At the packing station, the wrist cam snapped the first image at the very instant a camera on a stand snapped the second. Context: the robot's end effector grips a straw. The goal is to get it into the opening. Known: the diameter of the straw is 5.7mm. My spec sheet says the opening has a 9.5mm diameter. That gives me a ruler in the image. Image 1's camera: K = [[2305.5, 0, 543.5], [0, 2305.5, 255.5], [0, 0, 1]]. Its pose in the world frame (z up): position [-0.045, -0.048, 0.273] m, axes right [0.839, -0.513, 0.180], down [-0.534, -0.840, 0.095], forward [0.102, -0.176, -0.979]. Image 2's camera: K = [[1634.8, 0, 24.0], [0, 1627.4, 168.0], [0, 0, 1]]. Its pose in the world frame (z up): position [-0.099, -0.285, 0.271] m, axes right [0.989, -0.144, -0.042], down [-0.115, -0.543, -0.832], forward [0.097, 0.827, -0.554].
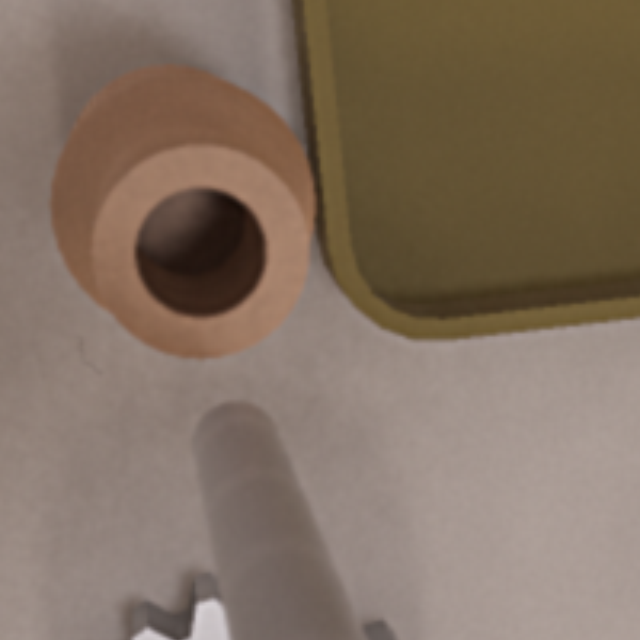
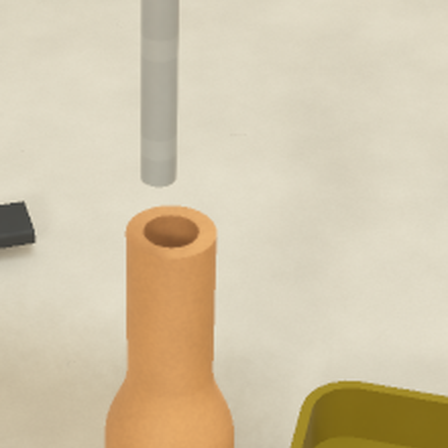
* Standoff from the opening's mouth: 18 mm
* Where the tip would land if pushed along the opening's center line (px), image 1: (223, 400)
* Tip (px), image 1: (236, 444)
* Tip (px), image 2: (158, 177)
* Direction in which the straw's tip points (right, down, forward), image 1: [-0.18, -0.10, 0.98]
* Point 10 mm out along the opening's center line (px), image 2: (171, 183)
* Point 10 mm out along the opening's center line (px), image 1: (206, 266)
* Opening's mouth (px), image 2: (171, 231)
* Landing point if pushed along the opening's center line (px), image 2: (158, 268)
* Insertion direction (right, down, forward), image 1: [-0.18, -0.10, 0.98]
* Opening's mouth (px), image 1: (201, 252)
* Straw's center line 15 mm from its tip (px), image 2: (159, 96)
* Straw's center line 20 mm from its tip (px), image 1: (255, 506)

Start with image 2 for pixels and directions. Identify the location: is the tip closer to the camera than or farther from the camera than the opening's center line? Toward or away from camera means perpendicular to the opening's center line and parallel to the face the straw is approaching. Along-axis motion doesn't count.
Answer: Closer

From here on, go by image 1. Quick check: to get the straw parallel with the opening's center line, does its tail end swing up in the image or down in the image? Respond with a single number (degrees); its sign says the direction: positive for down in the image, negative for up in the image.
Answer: 0.0
